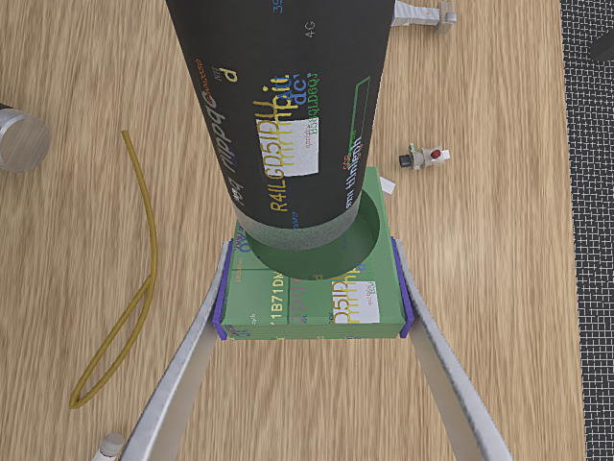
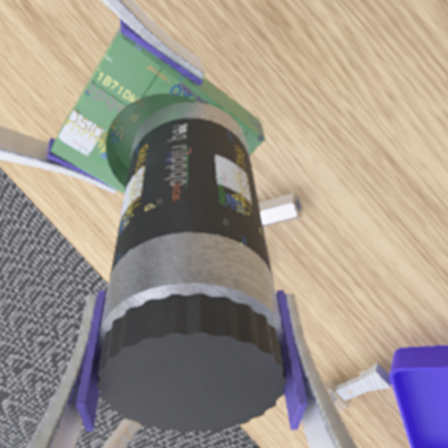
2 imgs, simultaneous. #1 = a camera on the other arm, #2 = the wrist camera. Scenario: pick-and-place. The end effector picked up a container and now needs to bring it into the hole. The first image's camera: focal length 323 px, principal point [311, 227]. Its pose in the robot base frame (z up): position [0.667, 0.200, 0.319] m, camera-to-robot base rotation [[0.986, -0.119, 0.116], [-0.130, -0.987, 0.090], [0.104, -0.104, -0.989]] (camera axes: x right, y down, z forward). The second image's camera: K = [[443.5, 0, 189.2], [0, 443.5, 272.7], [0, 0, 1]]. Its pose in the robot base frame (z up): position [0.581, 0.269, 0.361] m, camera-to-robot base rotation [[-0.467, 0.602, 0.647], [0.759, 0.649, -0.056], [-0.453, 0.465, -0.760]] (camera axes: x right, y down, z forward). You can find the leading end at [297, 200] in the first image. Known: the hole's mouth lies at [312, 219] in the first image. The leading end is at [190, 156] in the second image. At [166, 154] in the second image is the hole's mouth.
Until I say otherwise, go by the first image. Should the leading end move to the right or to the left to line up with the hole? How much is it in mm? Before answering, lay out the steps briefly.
Leading end at [297, 200], hole at [312, 219]
Gap along the axis ≈ 1.9 mm
Pushed straight in, it lands at [297, 203]
Its miss has a component of 14.2 px to the left
Scale that way ≈ 2.39 px/mm
Offset = 14.2 / 2.39 = 5.9 mm
=> right, 5.9 mm

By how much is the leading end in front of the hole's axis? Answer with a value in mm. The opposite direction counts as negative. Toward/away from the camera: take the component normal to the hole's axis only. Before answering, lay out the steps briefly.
The first image: leading end at [297, 200], hole at [312, 219]
The second image: leading end at [190, 156], hole at [166, 154]
Let g be the gap along the axis, d the offset away from the first image's camera, and s the offset to the right in the first image
s ≈ -6.0 mm
In the first image it looks 8.0 mm out along the axis: 0.6 g + 0.8 d + 0.03 s = 8.0
In the second image it looks 10.6 mm across the axis (right is positive): 0.87 d - 0.49 s = 10.6
Solving: g = 1.9 mm, d = 8.8 mm
=> -8.8
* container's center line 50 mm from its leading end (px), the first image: [289, 90]
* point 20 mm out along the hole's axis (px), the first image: [311, 185]
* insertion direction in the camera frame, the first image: [0.01, 0.58, 0.82]
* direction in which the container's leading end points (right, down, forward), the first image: [0.01, 0.58, 0.82]
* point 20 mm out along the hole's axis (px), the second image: [165, 178]
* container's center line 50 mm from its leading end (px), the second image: [190, 226]
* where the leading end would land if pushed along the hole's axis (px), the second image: [190, 154]
